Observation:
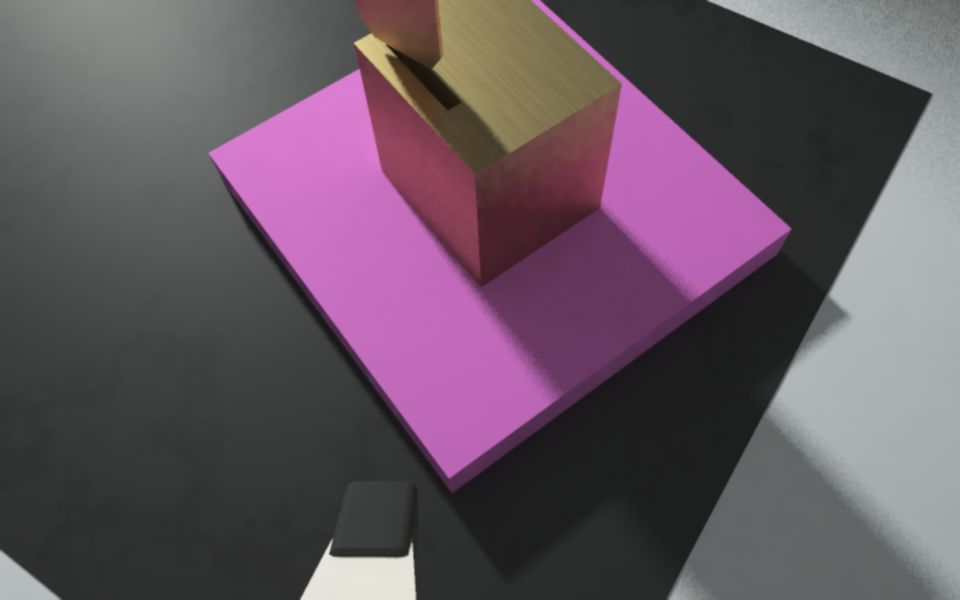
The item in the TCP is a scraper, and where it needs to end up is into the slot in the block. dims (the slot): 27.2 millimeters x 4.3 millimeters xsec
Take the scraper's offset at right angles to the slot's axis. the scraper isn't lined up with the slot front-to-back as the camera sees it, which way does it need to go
forward, toward the camera

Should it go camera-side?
Yes.

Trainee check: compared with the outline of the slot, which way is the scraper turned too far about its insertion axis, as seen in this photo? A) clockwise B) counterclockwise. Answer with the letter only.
B

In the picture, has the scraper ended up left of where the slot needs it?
Yes

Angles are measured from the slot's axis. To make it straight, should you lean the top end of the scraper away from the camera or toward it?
away

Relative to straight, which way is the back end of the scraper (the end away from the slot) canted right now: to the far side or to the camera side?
Camera side
